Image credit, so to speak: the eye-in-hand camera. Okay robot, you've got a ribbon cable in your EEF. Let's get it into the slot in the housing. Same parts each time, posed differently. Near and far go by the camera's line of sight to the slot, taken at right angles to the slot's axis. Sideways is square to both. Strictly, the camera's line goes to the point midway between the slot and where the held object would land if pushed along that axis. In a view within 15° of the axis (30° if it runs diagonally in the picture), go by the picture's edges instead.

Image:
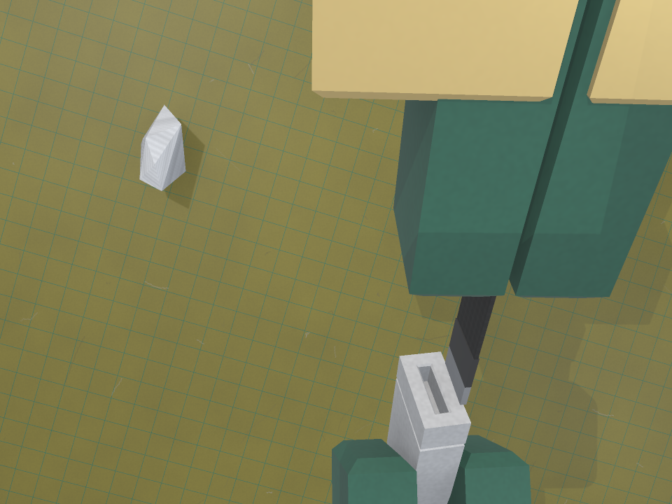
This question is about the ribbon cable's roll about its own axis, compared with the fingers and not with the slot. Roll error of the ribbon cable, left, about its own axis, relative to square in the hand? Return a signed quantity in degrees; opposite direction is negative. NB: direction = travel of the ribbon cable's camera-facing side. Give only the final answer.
-6
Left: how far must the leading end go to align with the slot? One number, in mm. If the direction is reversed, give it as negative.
3.1
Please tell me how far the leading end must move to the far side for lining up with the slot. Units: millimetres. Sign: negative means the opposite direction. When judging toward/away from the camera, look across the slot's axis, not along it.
-1.0

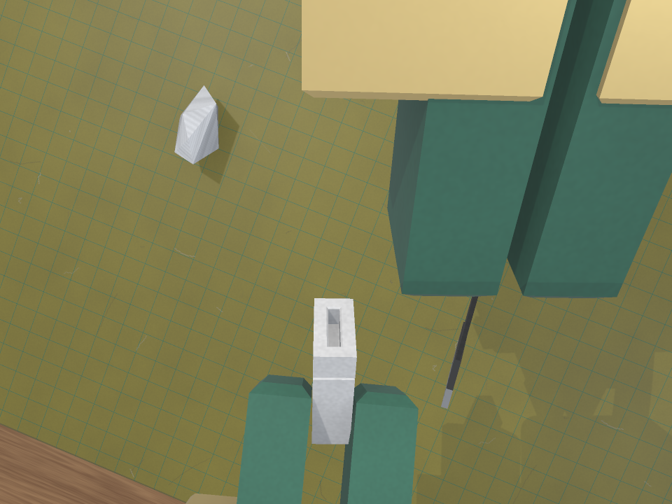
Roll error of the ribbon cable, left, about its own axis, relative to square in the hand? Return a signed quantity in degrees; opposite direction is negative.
20
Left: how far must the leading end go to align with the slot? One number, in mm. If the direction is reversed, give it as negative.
19.5
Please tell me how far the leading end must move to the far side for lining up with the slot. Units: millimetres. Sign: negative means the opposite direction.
10.4

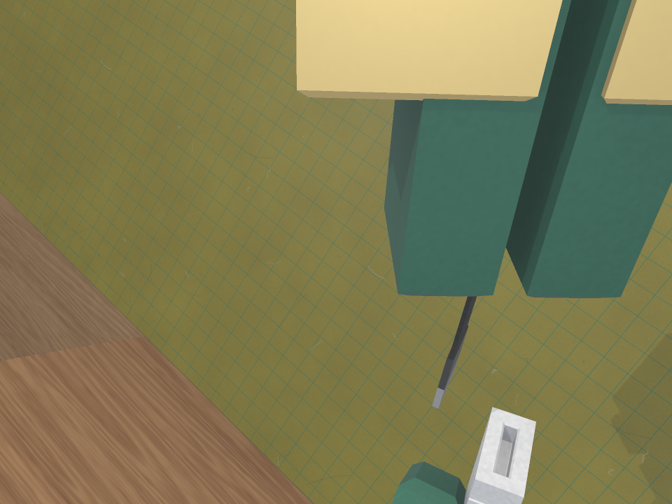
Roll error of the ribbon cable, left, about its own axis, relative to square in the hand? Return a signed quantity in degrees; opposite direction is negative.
27
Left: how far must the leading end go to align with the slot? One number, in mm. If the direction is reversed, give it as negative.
-11.4

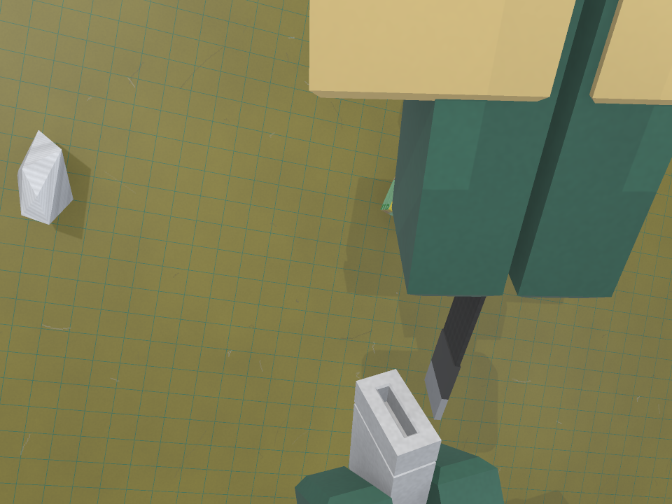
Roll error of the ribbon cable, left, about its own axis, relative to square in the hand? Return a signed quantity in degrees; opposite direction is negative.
-1
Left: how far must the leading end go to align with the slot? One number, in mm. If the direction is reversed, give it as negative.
4.8
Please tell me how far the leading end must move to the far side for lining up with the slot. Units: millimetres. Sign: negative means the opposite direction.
-1.6

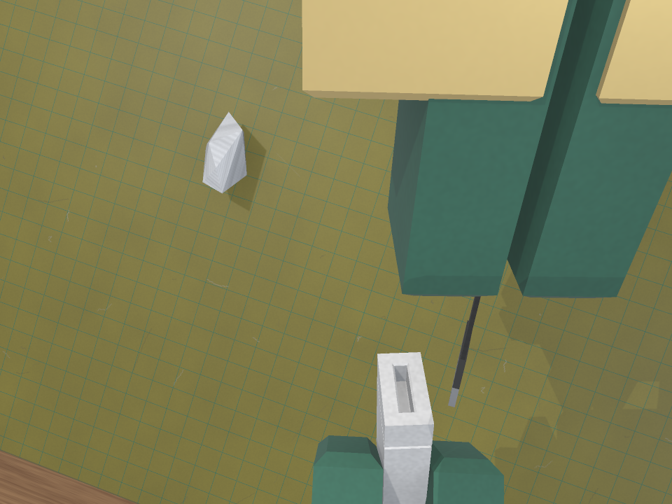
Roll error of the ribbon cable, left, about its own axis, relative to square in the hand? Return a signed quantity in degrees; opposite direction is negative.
20
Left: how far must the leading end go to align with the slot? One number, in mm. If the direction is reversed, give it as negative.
7.7

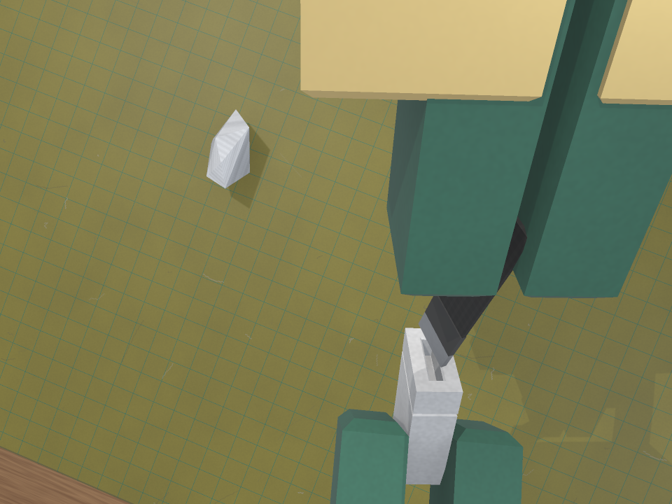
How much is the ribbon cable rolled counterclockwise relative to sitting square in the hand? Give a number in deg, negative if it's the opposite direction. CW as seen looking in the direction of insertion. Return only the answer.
21
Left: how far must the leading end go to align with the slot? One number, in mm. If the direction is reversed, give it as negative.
-0.4
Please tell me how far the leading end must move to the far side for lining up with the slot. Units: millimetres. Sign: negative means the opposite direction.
-1.4

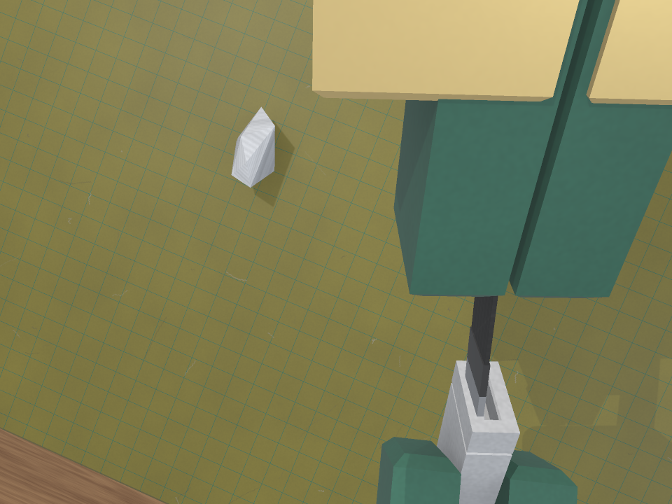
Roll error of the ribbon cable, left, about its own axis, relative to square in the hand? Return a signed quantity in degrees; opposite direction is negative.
0
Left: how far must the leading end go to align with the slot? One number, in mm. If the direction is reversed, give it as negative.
-1.7
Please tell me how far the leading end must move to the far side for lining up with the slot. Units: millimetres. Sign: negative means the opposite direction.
3.8

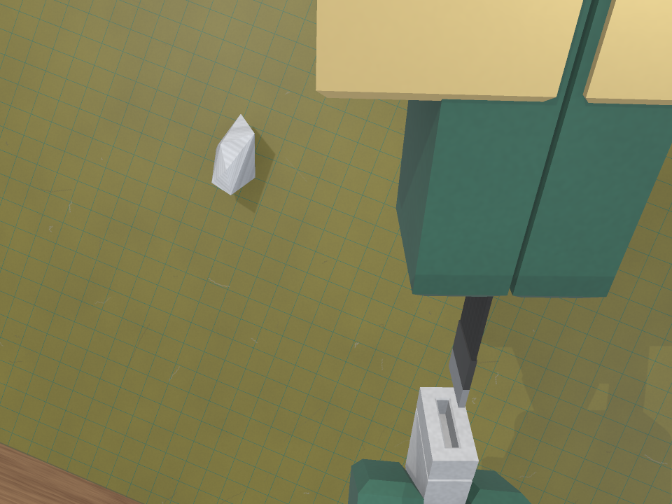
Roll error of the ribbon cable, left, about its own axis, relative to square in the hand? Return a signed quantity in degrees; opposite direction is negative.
0
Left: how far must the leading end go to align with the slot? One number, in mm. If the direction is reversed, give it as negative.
0.0
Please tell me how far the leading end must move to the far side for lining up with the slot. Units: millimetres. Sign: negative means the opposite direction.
0.0
